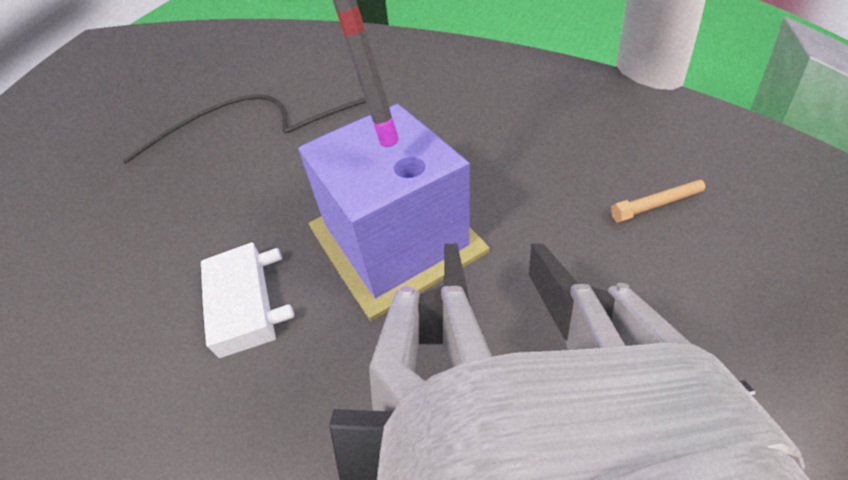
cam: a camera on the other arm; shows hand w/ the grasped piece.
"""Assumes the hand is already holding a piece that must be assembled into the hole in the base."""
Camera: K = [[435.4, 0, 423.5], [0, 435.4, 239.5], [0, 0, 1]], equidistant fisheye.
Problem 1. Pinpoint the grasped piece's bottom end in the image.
[390, 143]
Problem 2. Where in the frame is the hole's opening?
[409, 167]
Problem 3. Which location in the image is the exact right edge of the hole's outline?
[425, 165]
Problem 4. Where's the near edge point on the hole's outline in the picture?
[411, 178]
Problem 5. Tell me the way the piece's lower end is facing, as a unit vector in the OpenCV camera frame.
[0.24, 0.74, 0.63]
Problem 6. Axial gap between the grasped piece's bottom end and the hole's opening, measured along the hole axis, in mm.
14 mm
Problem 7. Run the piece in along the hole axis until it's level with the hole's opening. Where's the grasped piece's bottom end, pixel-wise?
[393, 165]
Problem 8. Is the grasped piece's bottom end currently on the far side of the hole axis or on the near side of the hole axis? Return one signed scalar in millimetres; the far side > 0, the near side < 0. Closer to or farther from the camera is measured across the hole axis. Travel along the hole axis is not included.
3
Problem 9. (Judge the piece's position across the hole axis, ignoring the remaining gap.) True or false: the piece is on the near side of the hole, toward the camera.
False
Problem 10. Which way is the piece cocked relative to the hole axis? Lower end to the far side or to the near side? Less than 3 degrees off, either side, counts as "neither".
Near side
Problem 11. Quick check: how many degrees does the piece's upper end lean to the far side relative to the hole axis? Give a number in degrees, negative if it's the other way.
11
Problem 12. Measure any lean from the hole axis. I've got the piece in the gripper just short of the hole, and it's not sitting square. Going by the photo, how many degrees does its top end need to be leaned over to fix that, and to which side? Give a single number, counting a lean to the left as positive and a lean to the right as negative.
-8°
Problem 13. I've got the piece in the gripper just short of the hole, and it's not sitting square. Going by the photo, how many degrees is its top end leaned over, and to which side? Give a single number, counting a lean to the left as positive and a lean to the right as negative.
8°
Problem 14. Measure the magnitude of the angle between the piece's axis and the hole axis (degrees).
14 degrees
